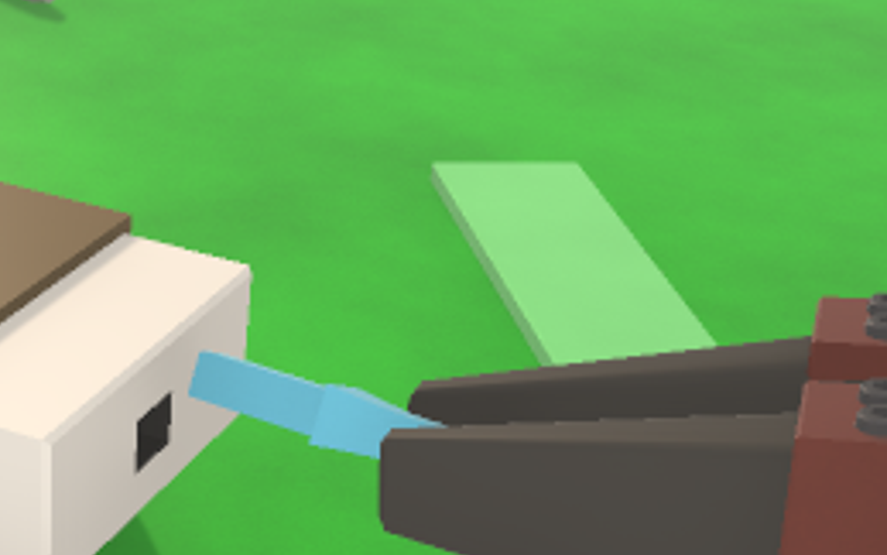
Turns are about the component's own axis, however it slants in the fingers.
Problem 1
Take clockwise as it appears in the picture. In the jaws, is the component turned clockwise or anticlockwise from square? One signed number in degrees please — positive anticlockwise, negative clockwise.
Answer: -21

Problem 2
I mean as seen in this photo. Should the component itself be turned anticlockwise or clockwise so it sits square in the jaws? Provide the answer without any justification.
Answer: anticlockwise
